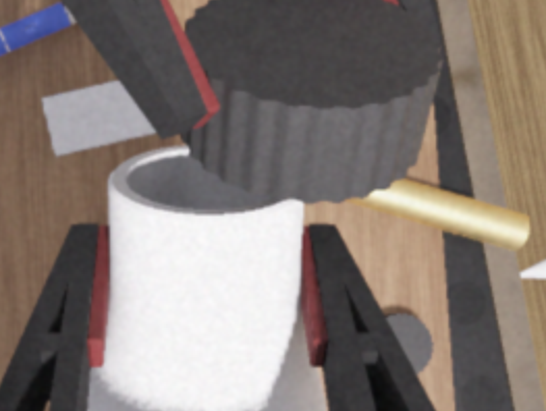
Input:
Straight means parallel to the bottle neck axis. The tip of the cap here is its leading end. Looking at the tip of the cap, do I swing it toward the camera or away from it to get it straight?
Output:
Toward
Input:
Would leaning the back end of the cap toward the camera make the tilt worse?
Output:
Yes
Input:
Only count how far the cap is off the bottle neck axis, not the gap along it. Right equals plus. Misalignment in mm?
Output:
12 mm
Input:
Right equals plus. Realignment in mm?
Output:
-12 mm
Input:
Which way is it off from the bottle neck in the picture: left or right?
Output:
Right
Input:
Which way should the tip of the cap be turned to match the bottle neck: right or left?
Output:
Right
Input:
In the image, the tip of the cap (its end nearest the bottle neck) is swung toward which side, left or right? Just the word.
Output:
left
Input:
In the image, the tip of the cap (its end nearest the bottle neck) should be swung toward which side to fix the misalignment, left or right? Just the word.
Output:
right
